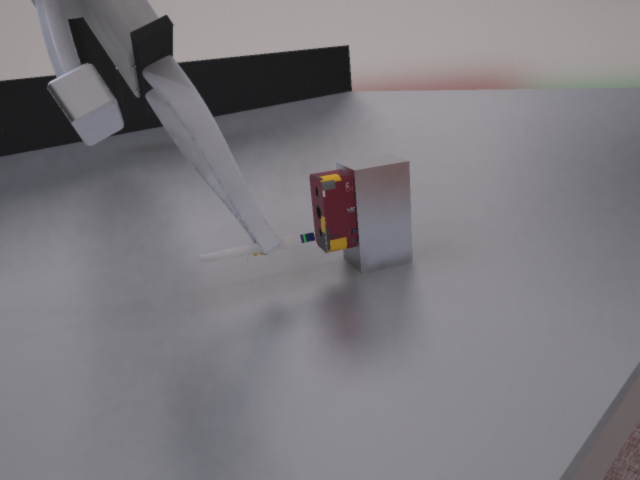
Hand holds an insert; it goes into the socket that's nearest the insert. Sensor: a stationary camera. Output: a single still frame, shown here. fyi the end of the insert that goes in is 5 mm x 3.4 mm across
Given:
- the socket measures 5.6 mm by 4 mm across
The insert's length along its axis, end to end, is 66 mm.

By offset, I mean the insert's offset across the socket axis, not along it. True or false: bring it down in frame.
False
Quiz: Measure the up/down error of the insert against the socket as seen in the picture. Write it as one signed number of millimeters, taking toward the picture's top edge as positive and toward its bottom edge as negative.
-1.6 mm
